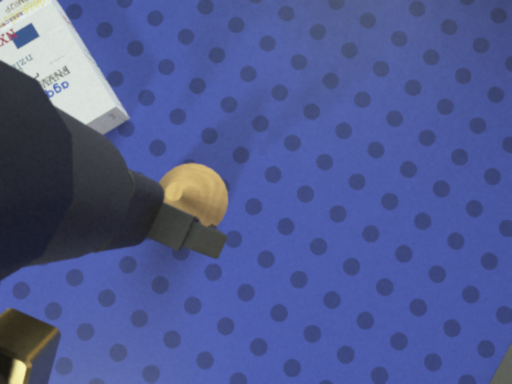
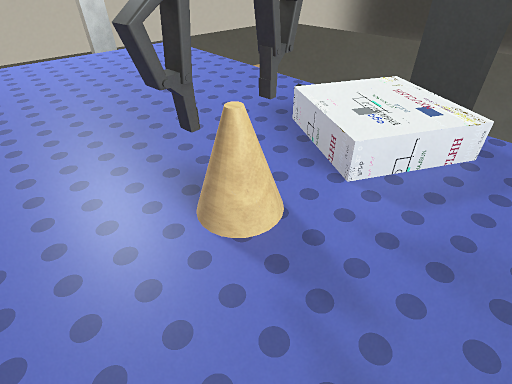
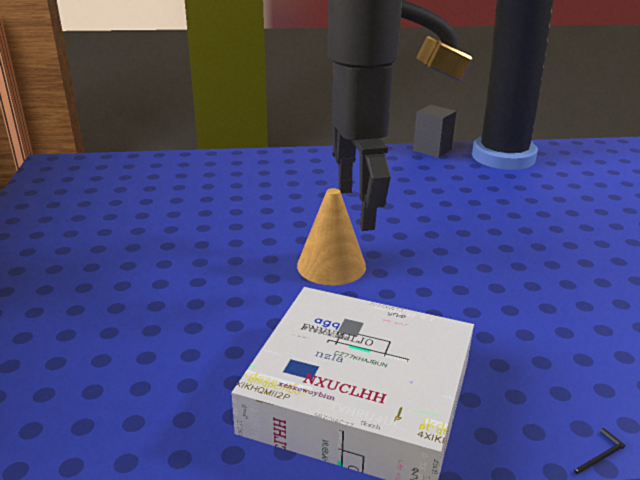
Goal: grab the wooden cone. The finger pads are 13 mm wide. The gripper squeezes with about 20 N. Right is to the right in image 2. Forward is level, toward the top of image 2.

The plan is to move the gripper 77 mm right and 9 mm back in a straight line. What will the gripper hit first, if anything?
The wooden cone
